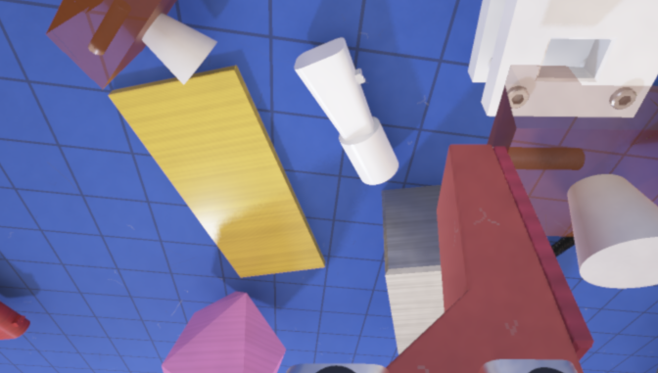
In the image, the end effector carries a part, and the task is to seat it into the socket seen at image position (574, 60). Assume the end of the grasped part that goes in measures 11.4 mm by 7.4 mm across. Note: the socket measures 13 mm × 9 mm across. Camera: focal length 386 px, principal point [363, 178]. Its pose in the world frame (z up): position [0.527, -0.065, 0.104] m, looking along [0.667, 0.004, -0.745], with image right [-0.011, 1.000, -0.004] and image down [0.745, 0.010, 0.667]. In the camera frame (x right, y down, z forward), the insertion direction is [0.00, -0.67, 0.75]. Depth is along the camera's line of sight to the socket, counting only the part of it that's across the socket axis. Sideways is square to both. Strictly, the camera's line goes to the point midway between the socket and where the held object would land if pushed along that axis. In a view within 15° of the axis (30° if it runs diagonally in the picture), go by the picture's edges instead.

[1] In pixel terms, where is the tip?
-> [532, 81]
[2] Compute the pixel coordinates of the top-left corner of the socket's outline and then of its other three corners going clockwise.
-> [551, 39], [613, 40], [595, 79], [538, 79]
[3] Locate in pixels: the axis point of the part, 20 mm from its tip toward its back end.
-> [568, 142]
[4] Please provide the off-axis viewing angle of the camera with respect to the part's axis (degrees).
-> 37
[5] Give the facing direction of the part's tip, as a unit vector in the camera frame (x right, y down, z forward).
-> [0.00, -0.70, 0.72]
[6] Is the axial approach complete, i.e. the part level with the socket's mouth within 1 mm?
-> no
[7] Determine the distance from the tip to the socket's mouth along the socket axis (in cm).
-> 0.74
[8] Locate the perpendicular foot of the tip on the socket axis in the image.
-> [589, 76]
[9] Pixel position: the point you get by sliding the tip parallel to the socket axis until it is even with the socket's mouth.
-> [521, 65]
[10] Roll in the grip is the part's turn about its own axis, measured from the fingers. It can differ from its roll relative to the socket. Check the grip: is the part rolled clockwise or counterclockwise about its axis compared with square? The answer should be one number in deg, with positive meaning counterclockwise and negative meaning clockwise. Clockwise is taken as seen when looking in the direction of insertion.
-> 0
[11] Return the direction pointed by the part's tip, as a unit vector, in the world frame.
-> [-0.04, 0.00, -1.00]
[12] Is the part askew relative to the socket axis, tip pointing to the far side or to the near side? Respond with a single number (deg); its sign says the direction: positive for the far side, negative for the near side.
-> -2
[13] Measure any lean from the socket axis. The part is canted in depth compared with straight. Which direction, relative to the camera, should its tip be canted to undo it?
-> Away from the camera
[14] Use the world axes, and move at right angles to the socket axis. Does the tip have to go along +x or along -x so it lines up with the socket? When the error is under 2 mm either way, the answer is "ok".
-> ok
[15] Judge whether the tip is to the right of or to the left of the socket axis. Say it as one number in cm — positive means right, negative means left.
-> -0.85
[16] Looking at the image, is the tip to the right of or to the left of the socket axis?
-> left
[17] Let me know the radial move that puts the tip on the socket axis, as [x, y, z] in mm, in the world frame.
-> [-1.2, 11.3, 0.0]
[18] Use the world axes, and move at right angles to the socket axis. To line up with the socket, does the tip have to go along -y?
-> no
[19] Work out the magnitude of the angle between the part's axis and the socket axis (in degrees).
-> 2
